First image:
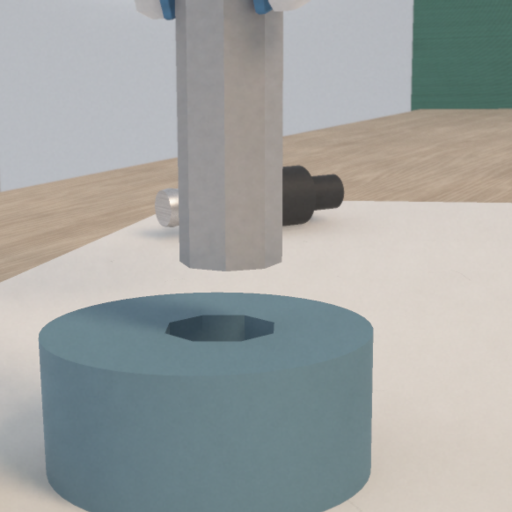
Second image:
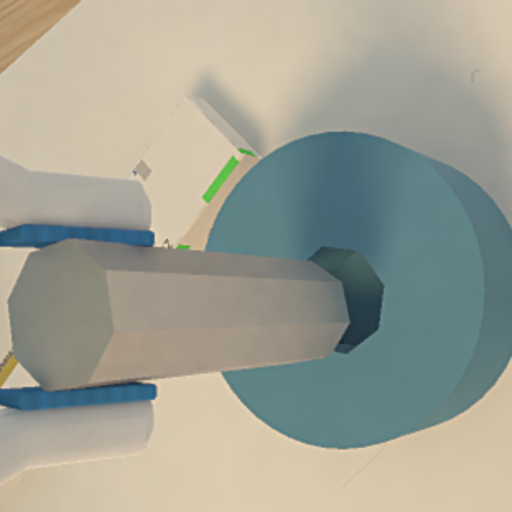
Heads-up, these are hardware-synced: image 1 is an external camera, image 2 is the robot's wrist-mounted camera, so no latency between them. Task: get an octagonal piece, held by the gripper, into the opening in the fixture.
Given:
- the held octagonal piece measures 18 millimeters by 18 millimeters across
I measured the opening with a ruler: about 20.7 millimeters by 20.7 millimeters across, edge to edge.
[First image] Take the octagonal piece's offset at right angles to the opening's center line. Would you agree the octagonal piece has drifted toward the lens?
Yes
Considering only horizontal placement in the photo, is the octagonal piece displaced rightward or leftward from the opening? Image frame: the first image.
It's displaced rightward.
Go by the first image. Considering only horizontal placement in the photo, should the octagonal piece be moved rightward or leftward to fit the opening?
It should be moved leftward.
